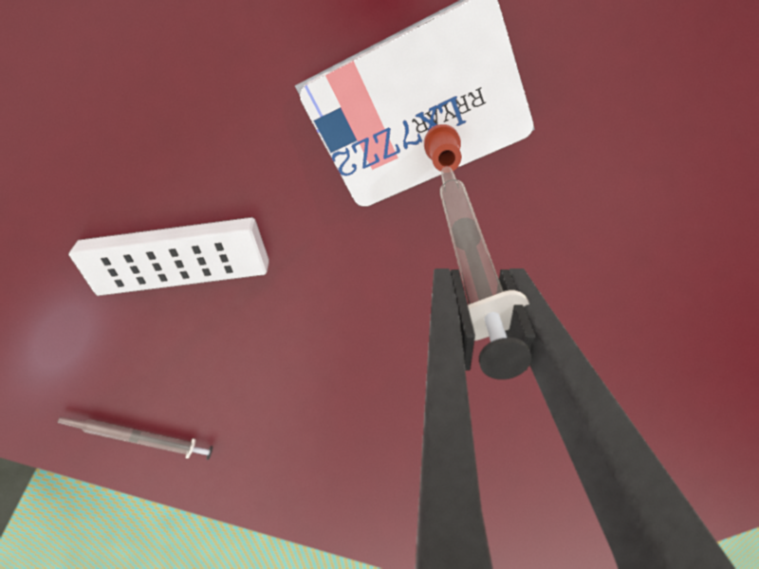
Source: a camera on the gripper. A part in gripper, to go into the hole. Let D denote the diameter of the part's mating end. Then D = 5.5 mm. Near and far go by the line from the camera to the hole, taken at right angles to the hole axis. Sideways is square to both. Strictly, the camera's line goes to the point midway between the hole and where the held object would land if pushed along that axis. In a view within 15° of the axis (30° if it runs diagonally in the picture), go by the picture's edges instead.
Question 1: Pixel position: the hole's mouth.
(446, 158)
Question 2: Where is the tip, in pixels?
(446, 171)
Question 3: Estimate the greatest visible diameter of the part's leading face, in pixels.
11 px
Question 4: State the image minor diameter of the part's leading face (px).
10 px
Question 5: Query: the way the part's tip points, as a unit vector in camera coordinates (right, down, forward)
[0.00, -0.56, 0.83]
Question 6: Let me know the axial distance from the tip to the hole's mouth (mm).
12 mm
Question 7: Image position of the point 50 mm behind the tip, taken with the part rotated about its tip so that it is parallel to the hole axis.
(464, 231)
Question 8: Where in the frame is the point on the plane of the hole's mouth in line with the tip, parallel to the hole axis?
(443, 161)
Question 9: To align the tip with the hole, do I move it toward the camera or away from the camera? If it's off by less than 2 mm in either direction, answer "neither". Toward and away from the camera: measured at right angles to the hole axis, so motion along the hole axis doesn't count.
neither
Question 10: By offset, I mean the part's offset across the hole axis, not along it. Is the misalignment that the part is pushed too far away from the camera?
Yes
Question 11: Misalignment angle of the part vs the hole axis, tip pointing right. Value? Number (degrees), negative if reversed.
0
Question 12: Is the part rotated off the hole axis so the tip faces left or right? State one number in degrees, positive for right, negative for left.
0
